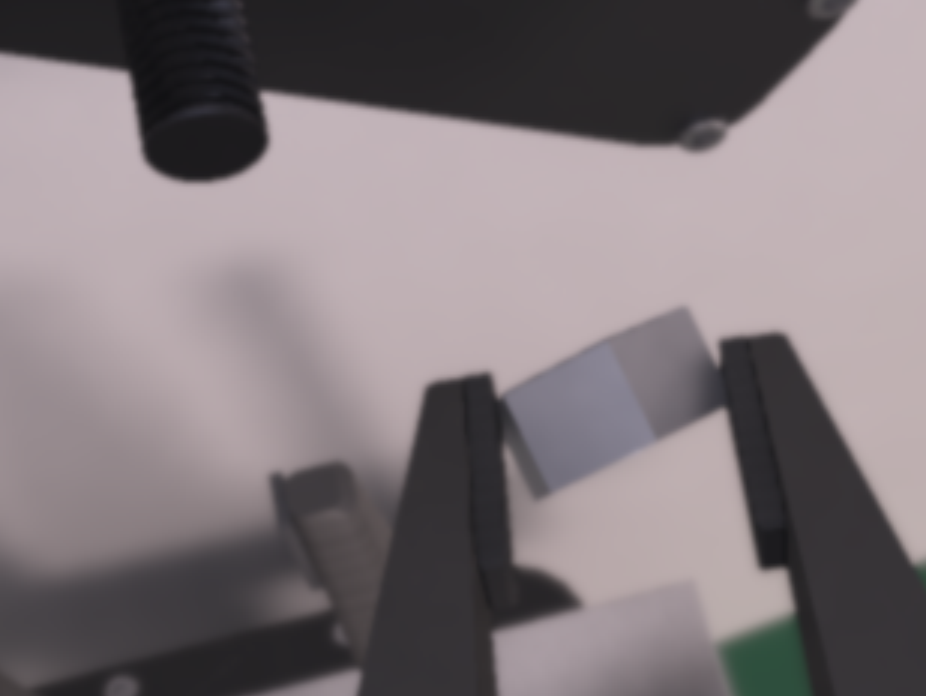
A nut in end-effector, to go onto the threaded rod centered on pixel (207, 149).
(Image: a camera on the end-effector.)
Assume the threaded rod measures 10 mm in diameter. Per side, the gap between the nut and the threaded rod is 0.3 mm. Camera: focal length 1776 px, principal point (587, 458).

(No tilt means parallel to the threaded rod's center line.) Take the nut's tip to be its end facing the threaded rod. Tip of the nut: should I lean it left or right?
Right.
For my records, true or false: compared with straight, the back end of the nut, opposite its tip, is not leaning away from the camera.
False
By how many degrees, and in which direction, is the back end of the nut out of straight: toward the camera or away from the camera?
21°, away from the camera
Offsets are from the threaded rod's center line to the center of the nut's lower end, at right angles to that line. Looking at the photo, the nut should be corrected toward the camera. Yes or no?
Yes
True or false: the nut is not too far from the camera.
False
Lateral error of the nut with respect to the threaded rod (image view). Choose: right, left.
Right
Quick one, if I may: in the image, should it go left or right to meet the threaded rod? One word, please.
left
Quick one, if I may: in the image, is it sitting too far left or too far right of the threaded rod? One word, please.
right
